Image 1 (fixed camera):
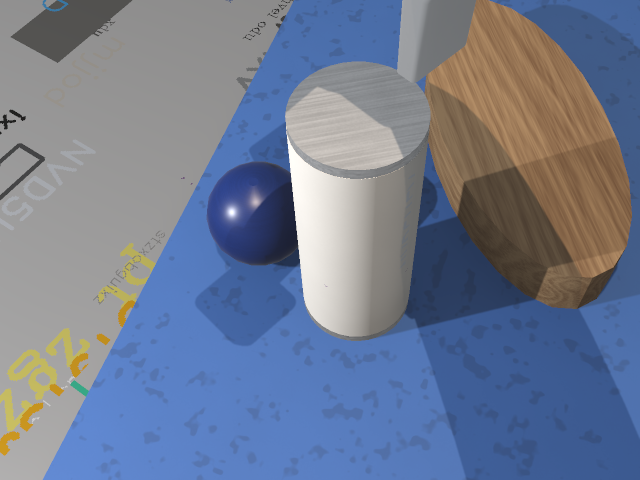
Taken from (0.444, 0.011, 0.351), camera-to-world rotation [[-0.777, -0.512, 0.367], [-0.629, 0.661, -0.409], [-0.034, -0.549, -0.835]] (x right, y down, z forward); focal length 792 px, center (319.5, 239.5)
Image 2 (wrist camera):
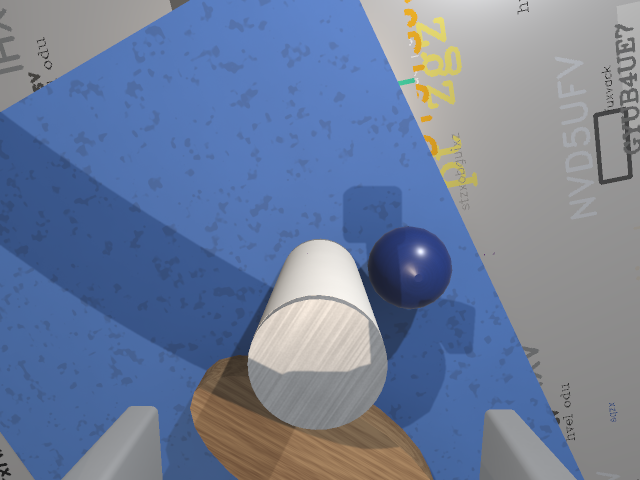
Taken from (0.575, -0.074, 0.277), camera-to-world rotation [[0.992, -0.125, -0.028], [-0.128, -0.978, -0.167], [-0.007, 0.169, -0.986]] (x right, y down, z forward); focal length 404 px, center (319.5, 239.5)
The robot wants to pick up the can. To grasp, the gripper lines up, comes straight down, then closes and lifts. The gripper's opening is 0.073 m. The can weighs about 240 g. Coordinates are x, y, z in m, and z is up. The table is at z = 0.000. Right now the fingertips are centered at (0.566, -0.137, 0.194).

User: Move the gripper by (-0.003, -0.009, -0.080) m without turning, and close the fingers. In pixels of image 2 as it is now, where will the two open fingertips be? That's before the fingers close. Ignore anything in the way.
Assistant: (231, 343) and (401, 344)

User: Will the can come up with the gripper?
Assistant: Yes

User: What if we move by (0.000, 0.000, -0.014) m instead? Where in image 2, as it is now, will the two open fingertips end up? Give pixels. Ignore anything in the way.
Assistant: (182, 413) and (460, 416)

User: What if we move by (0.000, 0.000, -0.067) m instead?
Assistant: (228, 333) and (414, 335)

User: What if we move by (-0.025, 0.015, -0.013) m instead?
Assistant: (73, 374) and (358, 377)
